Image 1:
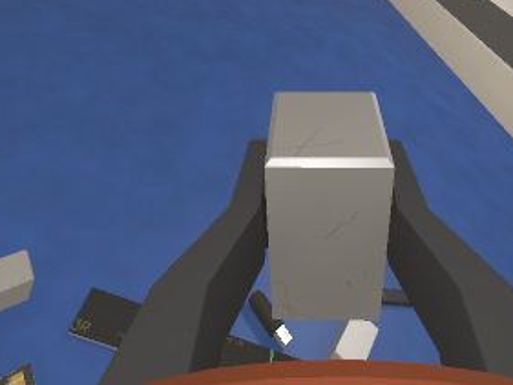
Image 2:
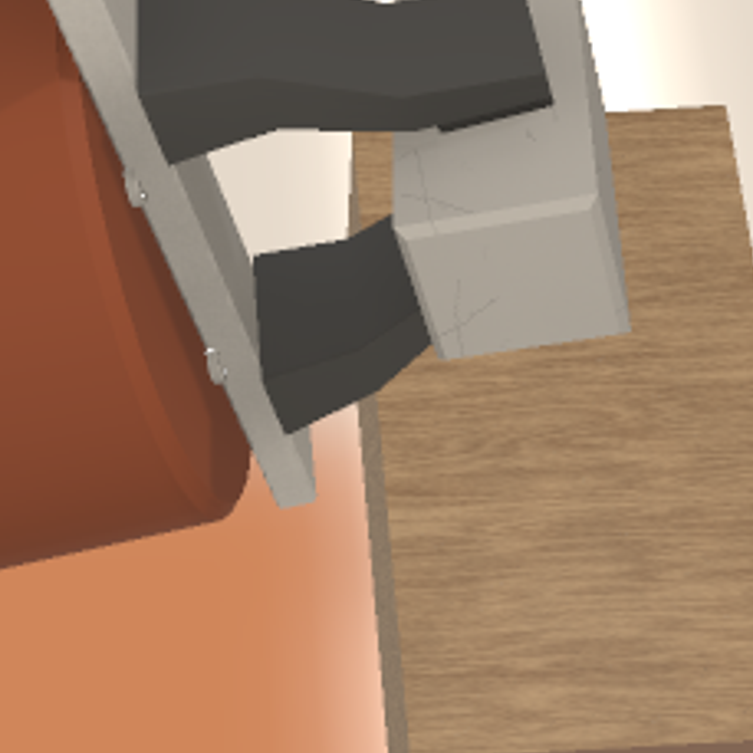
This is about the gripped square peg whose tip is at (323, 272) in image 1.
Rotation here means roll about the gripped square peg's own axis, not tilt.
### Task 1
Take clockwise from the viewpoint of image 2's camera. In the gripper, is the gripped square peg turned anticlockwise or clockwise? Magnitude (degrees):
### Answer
0°
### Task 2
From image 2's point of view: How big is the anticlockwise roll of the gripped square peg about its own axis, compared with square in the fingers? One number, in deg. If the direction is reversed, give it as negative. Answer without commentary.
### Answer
0
